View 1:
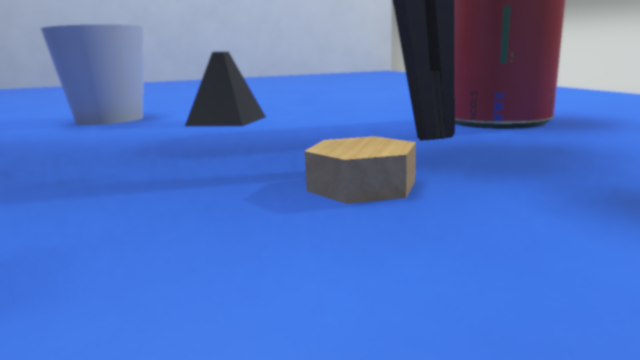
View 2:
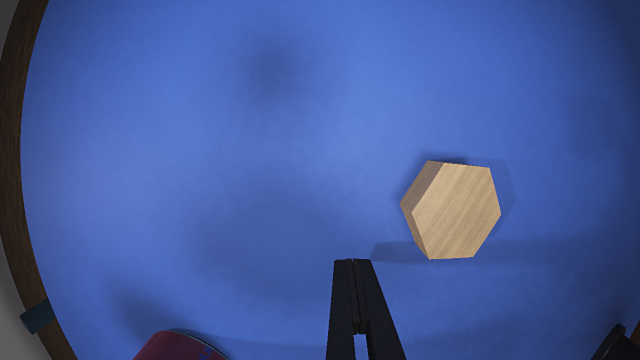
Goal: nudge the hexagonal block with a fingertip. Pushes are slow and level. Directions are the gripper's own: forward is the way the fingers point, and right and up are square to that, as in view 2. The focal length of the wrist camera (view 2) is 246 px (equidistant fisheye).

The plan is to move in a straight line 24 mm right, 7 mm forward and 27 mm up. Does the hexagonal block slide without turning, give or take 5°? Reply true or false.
false

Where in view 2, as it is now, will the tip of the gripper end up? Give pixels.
[419, 192]
